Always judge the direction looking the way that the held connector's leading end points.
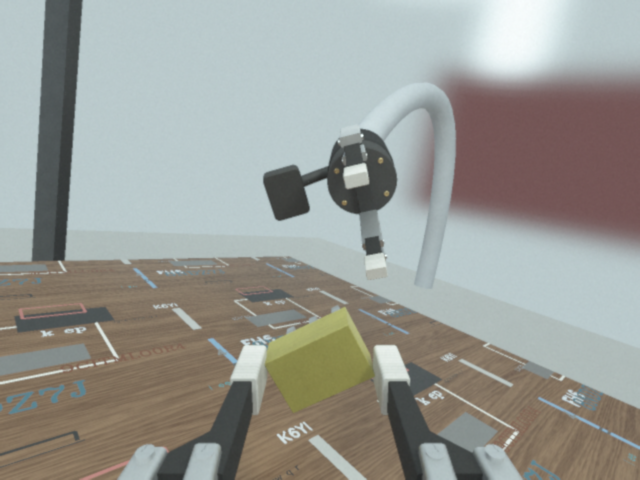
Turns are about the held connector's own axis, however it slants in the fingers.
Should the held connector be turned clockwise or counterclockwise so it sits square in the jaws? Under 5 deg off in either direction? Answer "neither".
clockwise
